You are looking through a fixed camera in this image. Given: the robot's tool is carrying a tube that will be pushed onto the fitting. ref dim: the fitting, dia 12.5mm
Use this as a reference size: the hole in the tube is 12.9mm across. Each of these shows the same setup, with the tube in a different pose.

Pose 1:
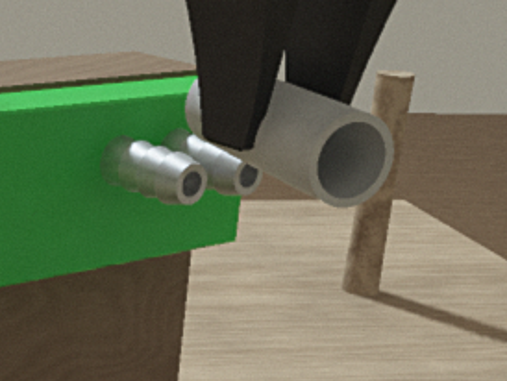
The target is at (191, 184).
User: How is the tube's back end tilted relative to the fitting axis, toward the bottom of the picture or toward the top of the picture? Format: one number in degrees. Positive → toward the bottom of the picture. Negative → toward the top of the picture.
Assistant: +5
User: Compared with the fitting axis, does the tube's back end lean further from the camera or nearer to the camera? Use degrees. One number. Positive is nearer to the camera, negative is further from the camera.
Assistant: +17
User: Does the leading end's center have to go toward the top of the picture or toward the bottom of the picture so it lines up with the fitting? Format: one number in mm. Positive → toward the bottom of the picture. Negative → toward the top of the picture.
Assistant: +17.7
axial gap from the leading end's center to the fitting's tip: 28.8 mm

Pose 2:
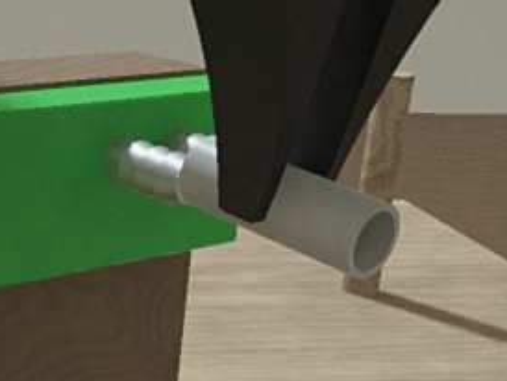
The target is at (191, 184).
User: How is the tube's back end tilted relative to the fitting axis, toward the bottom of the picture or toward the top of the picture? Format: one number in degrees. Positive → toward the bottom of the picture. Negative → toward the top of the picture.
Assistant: +4
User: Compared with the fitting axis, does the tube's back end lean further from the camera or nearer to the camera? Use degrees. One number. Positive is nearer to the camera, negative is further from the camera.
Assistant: -4
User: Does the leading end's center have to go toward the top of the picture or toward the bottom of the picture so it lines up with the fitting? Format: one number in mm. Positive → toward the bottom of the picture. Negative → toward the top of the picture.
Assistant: +3.7
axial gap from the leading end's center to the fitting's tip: 6.7 mm

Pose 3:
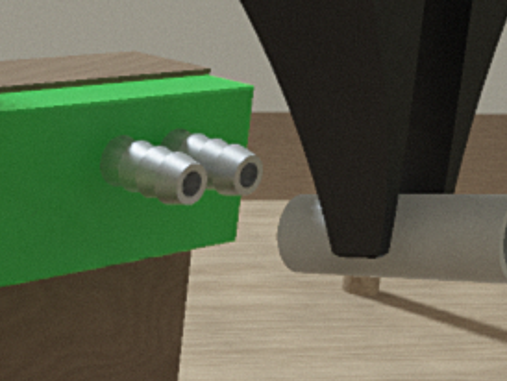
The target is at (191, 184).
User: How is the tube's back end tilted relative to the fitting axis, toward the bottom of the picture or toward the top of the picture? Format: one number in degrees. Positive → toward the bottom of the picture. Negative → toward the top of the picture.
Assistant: -14
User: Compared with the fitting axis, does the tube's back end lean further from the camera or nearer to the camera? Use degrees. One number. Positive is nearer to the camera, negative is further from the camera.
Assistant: -1
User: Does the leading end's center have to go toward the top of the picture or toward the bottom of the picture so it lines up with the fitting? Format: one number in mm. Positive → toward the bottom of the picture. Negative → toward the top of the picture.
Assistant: -2.8
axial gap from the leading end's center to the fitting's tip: 41.1 mm

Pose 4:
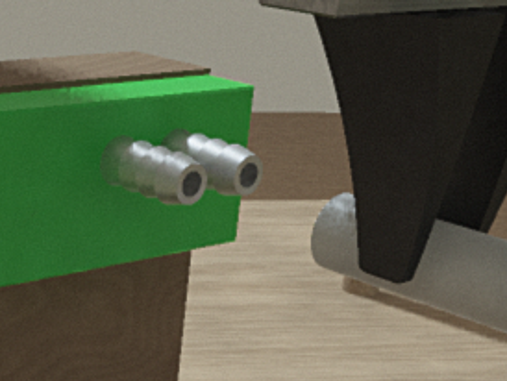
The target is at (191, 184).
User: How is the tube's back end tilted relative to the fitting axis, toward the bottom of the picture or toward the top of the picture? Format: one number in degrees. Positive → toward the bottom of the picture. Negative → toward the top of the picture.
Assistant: 0
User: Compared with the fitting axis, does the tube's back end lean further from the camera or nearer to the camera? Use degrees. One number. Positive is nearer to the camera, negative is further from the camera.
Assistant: 0
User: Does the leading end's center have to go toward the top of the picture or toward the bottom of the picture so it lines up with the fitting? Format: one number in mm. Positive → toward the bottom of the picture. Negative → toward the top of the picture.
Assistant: 0.0
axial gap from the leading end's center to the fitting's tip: 43.5 mm

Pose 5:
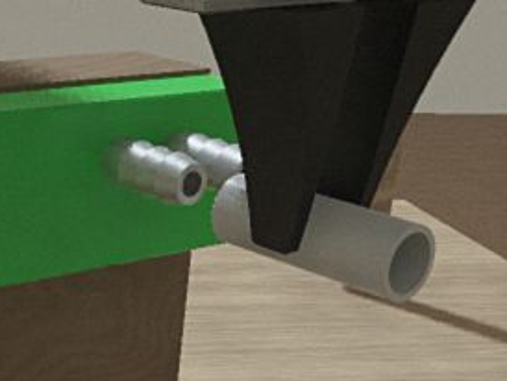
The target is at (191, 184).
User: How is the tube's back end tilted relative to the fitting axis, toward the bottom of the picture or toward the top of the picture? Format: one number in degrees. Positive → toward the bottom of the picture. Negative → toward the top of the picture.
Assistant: 0
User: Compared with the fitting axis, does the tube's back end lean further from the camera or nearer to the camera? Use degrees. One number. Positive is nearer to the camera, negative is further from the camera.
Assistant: 0
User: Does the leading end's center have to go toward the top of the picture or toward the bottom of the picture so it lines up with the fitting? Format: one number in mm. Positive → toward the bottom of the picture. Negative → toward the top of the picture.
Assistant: -2.0
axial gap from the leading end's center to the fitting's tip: 13.7 mm
